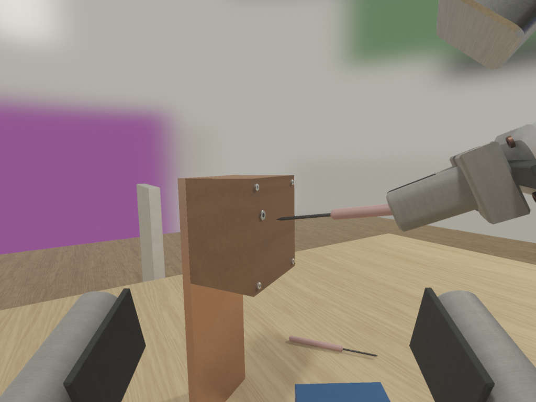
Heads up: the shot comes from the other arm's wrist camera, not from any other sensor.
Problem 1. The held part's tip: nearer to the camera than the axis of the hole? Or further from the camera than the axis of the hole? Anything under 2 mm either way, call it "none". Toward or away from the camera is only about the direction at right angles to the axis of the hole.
none

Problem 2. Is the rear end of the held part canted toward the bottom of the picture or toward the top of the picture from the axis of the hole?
Up

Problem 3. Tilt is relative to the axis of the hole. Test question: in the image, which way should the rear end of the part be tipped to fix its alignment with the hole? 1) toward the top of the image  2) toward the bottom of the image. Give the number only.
2

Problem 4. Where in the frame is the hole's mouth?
[263, 215]

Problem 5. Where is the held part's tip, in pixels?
[276, 219]

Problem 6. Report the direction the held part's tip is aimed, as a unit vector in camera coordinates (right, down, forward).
[-0.88, 0.11, 0.46]

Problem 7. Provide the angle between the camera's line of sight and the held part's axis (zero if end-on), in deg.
63

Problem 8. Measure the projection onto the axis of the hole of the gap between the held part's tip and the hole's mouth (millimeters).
9.7

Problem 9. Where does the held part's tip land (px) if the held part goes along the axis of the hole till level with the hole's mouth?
[263, 218]

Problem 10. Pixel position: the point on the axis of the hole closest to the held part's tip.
[276, 216]
